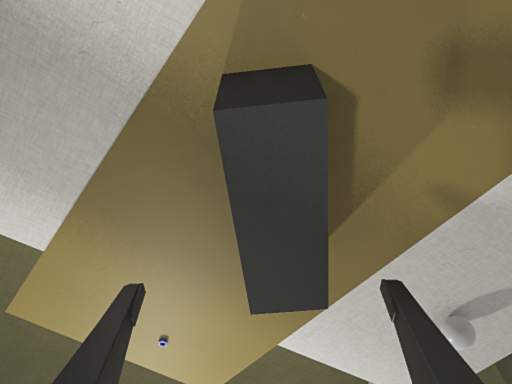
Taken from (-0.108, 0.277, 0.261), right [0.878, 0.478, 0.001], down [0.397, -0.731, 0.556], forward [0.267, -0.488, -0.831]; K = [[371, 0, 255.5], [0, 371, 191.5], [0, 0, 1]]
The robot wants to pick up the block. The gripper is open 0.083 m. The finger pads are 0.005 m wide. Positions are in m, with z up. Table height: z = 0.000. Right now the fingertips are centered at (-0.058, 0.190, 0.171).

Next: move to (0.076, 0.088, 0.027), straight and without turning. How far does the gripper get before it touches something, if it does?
About 0.158 m

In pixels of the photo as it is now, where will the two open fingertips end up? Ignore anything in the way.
(288, 282) and (380, 281)

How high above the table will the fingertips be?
0.027 m

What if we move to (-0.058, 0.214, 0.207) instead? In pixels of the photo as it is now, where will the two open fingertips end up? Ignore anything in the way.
(140, 342) and (487, 336)

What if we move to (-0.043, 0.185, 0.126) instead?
(195, 231) and (371, 228)
